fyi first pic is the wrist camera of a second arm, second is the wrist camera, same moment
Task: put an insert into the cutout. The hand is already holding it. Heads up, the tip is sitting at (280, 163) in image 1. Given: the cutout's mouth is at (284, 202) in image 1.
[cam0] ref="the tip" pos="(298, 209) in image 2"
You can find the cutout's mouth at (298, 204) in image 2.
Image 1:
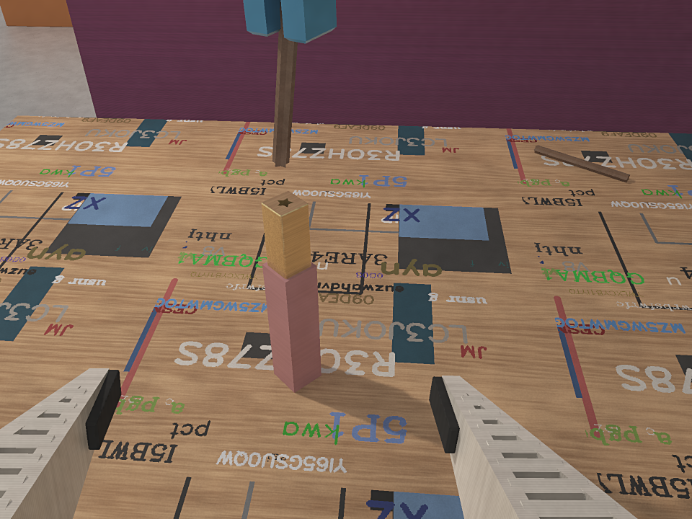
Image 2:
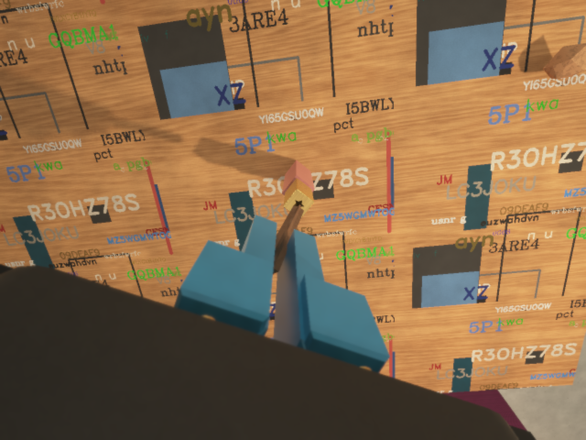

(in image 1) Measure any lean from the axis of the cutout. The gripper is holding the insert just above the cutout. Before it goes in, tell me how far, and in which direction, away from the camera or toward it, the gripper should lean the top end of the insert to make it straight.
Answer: 5 degrees, away from the camera
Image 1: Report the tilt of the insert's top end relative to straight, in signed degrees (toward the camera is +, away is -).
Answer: +5°
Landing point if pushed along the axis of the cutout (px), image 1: (284, 207)
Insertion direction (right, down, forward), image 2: [0.03, -0.33, 0.94]
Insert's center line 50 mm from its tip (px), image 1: (287, 53)
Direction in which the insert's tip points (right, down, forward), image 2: [0.16, -0.28, 0.95]
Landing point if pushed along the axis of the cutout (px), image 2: (297, 199)
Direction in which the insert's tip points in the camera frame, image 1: [-0.11, 0.75, 0.65]
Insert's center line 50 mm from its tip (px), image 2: (284, 237)
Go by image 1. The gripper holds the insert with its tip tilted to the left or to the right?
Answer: The tip is tilted to the left.
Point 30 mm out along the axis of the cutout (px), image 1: (280, 143)
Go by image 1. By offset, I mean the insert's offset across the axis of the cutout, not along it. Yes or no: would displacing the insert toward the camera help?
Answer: No
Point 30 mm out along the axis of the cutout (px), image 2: (299, 219)
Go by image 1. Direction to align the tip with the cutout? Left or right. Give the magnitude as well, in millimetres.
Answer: Right, 0.5 mm
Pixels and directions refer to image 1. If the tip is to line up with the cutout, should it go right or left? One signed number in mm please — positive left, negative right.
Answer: -0.5
